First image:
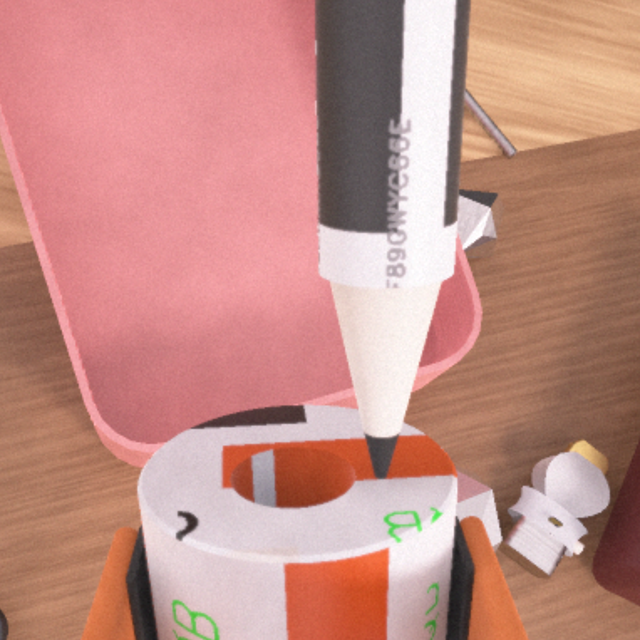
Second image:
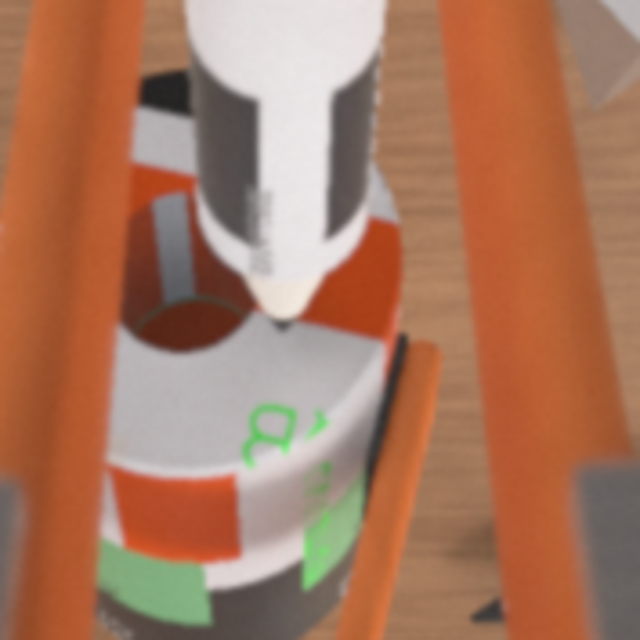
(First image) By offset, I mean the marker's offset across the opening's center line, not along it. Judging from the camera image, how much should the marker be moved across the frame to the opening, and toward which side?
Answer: 13.8 mm toward the left
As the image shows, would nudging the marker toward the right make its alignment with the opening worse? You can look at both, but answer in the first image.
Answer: Yes
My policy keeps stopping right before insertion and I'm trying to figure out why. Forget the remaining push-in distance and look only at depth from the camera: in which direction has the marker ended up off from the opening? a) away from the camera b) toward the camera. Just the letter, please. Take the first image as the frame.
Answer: b
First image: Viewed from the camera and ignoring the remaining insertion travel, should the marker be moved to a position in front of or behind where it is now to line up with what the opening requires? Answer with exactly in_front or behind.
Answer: behind
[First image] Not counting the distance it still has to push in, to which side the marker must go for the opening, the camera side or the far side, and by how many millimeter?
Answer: To the far side, 2.5 mm.
